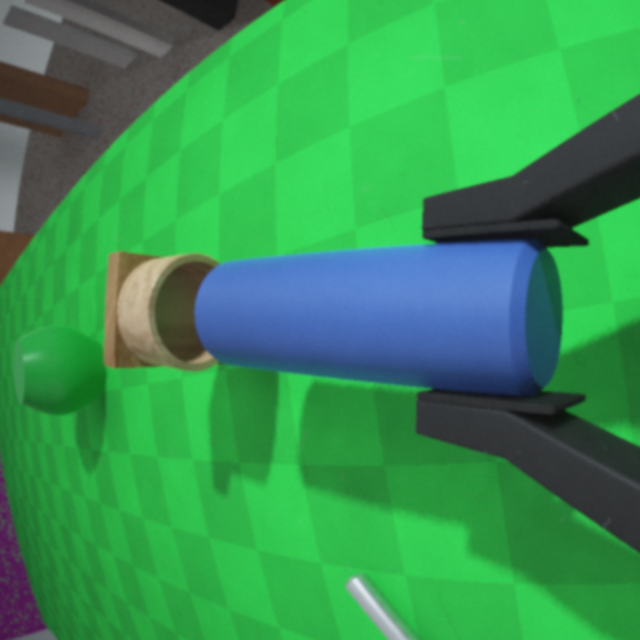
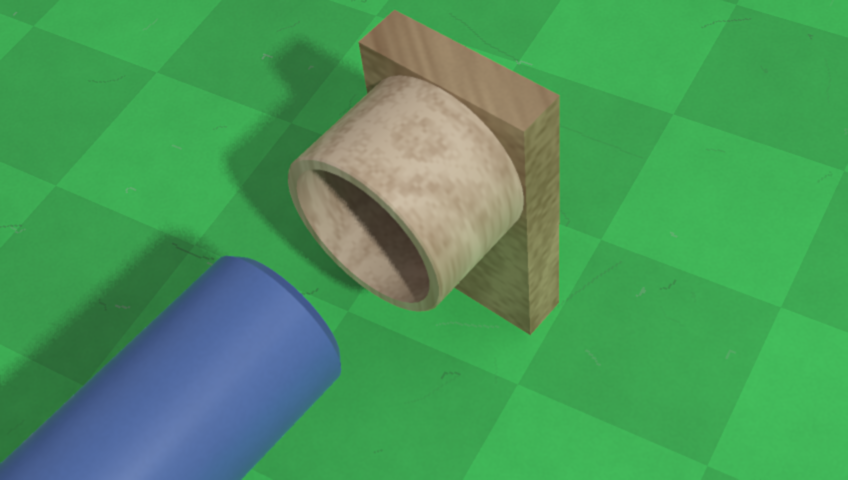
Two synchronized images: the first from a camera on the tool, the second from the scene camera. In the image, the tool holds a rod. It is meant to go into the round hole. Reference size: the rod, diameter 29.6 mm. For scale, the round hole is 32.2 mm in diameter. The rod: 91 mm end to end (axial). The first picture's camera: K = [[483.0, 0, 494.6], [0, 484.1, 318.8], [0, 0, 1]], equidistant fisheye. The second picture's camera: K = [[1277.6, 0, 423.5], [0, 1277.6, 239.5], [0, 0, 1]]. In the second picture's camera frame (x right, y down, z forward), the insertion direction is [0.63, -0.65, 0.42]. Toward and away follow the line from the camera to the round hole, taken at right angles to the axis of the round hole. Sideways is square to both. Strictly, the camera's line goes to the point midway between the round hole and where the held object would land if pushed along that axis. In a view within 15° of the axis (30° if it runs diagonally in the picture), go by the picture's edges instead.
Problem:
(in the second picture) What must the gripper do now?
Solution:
It's lined up and straight, so guide it straight in.
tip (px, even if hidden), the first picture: (232, 313)
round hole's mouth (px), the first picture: (197, 312)
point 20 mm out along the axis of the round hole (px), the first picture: (232, 312)
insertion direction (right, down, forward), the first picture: [-0.93, -0.02, 0.38]
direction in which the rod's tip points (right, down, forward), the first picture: [-0.93, -0.02, 0.37]
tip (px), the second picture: (285, 311)
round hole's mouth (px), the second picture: (361, 237)
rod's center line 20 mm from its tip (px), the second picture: (205, 391)
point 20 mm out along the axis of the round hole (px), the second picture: (287, 311)
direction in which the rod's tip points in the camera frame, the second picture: [0.63, -0.65, 0.42]
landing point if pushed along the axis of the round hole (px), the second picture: (361, 236)
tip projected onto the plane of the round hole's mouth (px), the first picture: (196, 312)
